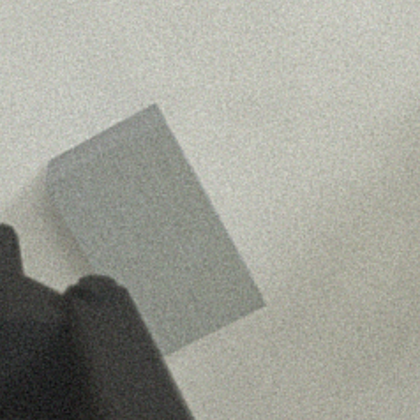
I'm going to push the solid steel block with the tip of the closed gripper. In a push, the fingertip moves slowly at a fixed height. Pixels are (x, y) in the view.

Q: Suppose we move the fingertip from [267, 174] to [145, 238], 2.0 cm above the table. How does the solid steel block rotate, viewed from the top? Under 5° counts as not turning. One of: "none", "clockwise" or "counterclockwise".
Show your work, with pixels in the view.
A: In the view, it goes mostly left.
The center of mass is at [153, 229].
The push's line passes through the center of mass.
Pushing left, through the center of mass, slides it with almost no turn.
Answer: none
